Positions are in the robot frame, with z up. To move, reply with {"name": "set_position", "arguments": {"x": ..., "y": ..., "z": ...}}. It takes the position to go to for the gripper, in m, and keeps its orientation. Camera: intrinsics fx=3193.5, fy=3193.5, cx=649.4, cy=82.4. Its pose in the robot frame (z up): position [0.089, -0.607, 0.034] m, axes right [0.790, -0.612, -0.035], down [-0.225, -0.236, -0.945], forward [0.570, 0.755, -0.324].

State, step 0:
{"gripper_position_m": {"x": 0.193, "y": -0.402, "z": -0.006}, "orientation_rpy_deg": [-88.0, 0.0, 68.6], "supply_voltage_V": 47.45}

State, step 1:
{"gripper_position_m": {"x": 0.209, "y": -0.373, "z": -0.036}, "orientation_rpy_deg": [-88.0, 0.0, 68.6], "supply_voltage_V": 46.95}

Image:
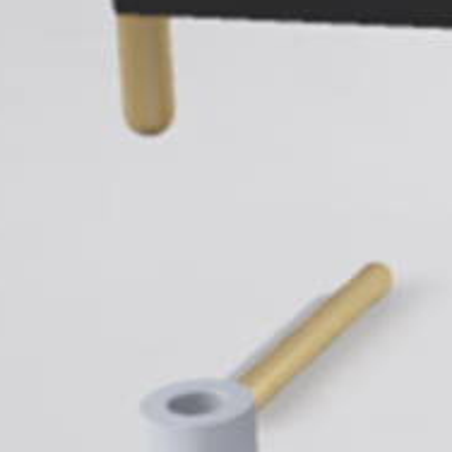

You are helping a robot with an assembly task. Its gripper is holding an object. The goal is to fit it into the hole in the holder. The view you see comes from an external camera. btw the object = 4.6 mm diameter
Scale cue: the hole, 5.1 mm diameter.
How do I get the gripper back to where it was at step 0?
{"name": "set_position", "arguments": {"x": 0.193, "y": -0.402, "z": -0.006}}
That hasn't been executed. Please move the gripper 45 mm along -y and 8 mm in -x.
{"name": "set_position", "arguments": {"x": 0.201, "y": -0.418, "z": -0.036}}
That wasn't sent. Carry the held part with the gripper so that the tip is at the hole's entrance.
{"name": "set_position", "arguments": {"x": 0.211, "y": -0.374, "z": -0.062}}
